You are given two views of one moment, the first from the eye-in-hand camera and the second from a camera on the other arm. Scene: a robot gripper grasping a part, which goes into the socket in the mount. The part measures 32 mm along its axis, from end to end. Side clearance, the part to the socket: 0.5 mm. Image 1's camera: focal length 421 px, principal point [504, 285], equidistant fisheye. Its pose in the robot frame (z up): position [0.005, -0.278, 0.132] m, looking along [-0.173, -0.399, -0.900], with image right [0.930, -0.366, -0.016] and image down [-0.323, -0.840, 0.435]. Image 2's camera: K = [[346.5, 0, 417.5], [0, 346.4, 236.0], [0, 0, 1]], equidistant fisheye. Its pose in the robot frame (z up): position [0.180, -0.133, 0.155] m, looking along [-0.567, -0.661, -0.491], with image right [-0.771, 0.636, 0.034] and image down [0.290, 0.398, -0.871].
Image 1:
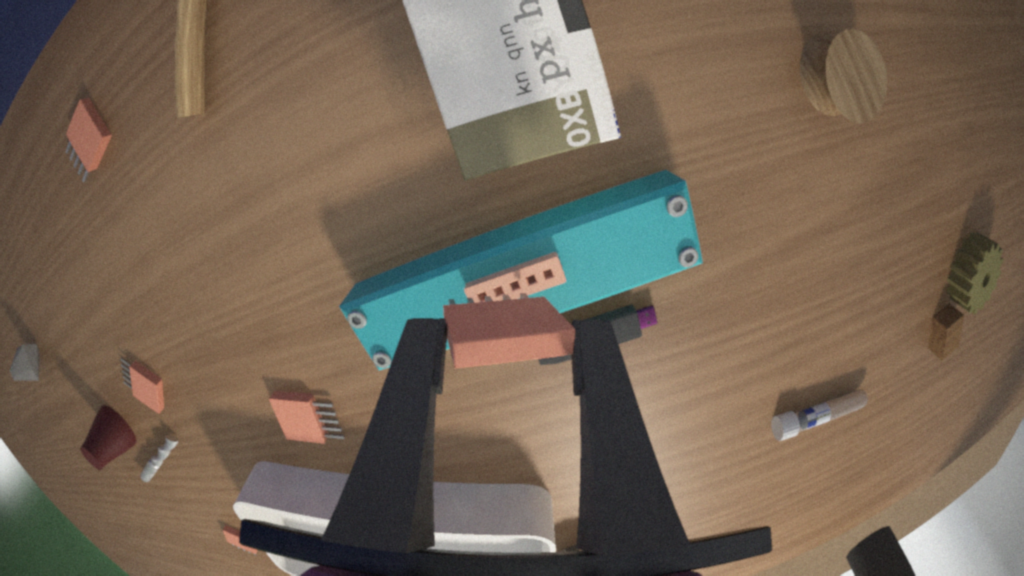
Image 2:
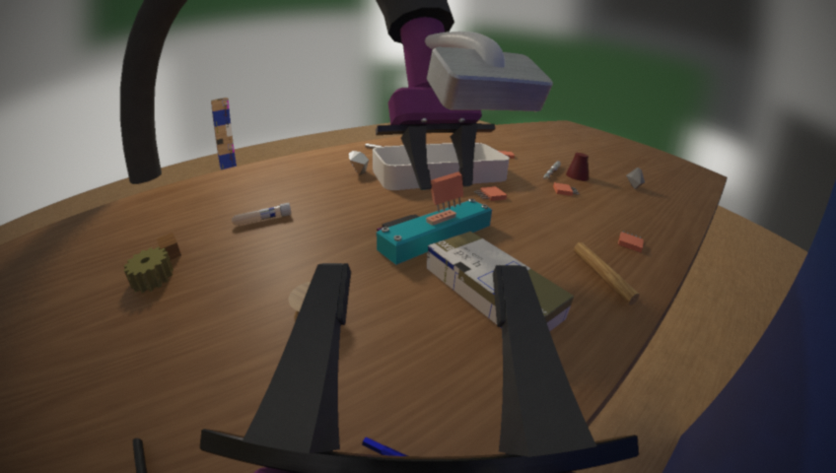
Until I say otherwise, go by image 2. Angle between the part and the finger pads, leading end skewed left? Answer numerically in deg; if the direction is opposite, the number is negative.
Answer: -14

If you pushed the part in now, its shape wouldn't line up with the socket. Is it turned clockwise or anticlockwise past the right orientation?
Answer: It's turned clockwise past it.

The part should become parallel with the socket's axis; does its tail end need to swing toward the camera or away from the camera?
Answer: Away

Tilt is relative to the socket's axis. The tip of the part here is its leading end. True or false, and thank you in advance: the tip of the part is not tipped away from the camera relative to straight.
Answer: False

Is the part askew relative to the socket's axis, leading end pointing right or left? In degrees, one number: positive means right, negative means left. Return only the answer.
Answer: 10

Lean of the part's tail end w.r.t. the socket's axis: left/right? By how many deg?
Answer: Left, 10°

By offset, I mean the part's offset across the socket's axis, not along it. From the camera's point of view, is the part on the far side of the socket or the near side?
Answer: The far side

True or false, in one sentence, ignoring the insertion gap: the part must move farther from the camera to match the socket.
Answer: False, it must not move farther from the camera.
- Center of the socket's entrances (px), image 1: [514, 285]
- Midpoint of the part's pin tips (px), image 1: [487, 298]
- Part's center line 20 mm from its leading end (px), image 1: [503, 326]
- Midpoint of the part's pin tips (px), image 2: [449, 208]
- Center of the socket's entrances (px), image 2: [441, 215]
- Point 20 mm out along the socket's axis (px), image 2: [443, 194]
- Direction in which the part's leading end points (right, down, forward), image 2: [0.16, 0.75, 0.65]
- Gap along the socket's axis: 5 mm
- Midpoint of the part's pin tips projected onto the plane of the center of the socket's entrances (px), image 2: [449, 213]
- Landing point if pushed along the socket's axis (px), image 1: [488, 289]

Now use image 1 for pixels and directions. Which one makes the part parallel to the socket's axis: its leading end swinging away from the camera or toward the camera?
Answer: Toward

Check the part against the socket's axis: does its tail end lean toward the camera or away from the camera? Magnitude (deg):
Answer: Toward, 8°
